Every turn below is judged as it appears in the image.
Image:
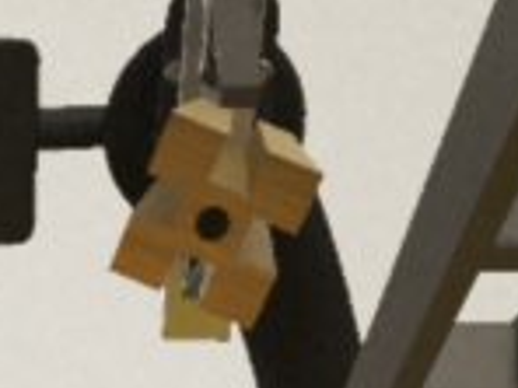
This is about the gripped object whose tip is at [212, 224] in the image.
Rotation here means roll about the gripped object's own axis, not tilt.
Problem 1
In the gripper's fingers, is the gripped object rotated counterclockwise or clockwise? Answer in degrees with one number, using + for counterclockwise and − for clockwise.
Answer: -20
